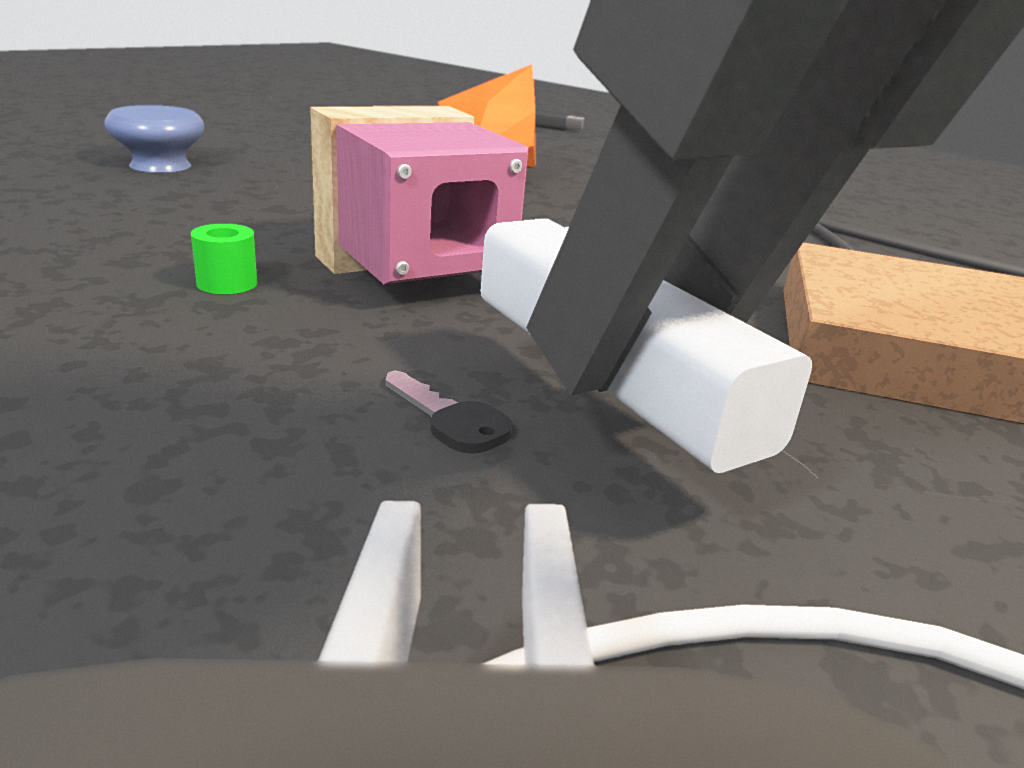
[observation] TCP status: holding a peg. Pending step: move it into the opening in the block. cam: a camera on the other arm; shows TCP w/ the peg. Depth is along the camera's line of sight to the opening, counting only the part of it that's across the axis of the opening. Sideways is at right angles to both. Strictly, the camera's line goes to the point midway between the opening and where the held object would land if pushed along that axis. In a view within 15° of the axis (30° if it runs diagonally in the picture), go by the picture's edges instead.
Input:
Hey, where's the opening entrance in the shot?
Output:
(464, 218)

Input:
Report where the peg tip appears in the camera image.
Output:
(518, 261)

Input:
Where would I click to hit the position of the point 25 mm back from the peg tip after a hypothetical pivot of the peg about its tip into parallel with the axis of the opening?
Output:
(568, 292)

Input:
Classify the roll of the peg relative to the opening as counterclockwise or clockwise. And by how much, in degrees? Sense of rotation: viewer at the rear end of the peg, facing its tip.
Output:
0 degrees

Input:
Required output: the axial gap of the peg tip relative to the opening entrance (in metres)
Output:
0.0398

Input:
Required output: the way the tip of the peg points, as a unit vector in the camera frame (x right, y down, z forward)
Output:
[-0.52, -0.44, 0.73]

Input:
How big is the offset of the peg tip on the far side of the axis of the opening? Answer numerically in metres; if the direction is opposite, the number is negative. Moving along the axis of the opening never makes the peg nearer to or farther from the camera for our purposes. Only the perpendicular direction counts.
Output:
-0.0031

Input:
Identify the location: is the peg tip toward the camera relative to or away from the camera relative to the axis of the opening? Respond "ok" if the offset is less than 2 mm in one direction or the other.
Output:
toward

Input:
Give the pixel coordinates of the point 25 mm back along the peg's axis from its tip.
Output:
(568, 292)

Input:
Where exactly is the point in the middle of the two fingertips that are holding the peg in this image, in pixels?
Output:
(623, 349)

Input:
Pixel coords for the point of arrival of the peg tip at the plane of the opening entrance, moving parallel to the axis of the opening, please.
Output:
(453, 220)

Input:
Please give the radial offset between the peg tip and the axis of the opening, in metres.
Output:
0.0039
